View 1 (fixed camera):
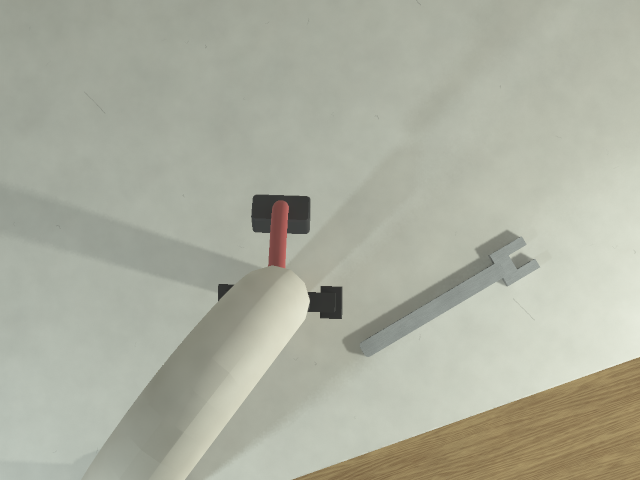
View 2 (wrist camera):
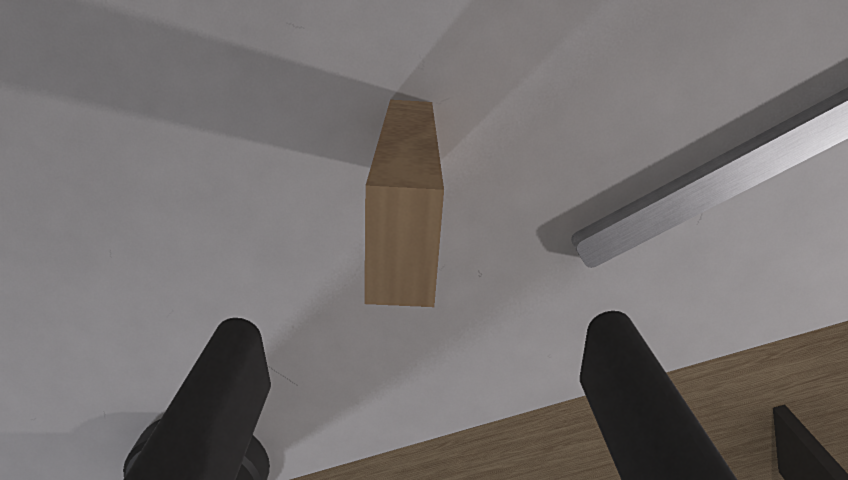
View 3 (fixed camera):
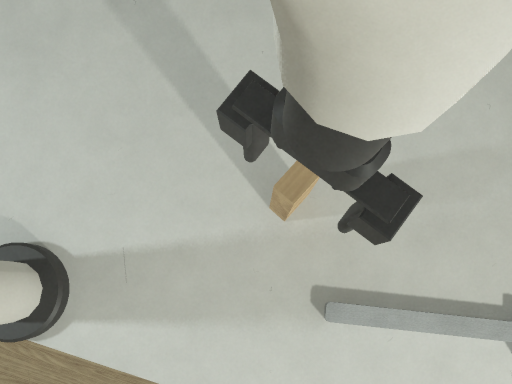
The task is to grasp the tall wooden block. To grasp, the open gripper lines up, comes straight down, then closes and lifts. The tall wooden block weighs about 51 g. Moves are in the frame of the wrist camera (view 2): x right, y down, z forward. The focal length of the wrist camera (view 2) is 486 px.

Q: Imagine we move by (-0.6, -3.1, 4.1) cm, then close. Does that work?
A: Yes

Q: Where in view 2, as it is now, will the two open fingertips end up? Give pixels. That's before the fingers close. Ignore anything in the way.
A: (289, 221) and (517, 216)

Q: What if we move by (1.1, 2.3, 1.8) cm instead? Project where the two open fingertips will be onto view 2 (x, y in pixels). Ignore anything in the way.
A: (331, 432) and (602, 427)

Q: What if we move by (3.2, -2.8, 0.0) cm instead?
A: (411, 230) and (726, 225)

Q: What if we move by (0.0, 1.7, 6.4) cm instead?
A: (326, 362) and (522, 358)

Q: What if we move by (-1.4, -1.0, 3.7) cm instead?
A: (260, 292) and (493, 287)

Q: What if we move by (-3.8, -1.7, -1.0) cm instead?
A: (61, 283) and (408, 277)

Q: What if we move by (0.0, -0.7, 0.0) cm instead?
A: (267, 326) and (581, 320)

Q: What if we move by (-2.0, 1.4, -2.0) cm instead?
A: (118, 465) and (506, 458)
